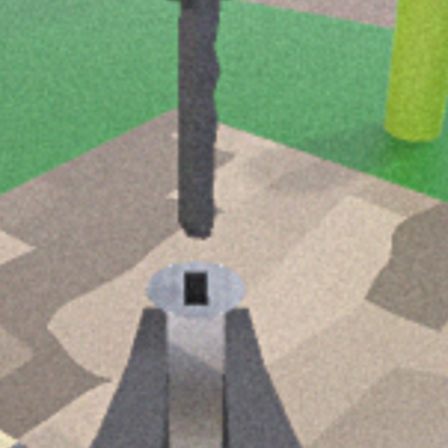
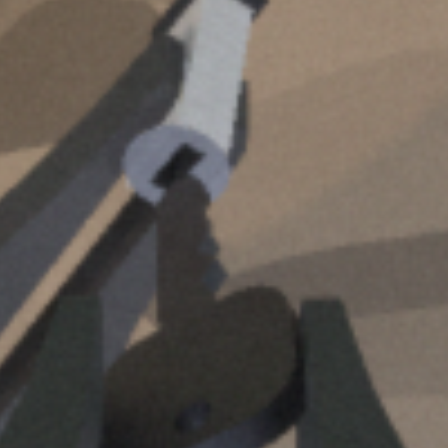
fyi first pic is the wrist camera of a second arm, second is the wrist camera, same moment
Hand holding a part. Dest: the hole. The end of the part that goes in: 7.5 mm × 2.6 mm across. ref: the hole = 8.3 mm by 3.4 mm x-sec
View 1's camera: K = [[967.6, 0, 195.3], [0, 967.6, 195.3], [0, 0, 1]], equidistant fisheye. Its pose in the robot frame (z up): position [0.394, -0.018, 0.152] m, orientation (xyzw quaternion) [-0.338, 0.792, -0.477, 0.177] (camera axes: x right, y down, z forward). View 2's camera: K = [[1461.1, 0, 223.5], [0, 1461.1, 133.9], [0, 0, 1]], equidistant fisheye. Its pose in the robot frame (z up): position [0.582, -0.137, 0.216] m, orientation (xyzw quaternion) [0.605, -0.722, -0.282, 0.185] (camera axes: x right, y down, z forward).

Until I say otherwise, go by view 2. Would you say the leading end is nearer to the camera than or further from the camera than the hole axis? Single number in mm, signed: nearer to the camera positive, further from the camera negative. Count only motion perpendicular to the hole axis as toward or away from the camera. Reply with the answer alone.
+2.9

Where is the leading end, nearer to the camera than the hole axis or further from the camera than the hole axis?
Nearer

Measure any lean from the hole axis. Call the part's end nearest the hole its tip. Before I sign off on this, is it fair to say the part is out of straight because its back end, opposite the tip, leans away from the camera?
No

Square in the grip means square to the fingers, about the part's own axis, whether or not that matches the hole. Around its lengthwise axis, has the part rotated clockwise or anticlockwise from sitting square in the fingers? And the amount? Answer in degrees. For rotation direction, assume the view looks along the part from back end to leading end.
30 degrees anticlockwise

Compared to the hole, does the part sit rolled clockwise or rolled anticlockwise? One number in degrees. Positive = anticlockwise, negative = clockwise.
-26

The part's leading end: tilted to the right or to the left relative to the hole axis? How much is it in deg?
7 degrees left

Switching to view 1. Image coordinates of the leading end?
[199, 236]

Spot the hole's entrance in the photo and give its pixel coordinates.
[195, 288]

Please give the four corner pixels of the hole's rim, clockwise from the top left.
[183, 271], [207, 271], [208, 306], [183, 306]

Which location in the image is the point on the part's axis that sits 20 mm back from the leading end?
[200, 90]

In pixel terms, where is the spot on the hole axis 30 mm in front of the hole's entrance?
[195, 83]

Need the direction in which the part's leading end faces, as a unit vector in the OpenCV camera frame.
[-0.01, 0.97, 0.23]

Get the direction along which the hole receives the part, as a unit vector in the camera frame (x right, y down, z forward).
[0.00, 0.88, 0.48]

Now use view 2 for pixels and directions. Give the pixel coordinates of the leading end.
[187, 185]

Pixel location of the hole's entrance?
[176, 168]

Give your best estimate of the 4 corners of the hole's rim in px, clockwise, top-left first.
[183, 141], [205, 154], [170, 194], [148, 181]

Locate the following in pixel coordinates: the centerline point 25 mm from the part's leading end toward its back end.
[194, 293]

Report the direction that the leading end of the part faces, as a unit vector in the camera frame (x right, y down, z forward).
[-0.05, -0.43, 0.90]

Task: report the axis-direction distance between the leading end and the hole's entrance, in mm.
6.2

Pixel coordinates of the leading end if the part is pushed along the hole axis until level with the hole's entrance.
[194, 154]

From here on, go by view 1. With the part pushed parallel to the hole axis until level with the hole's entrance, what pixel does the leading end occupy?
[199, 275]

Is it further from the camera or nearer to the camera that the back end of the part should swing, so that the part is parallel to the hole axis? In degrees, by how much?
15 degrees nearer
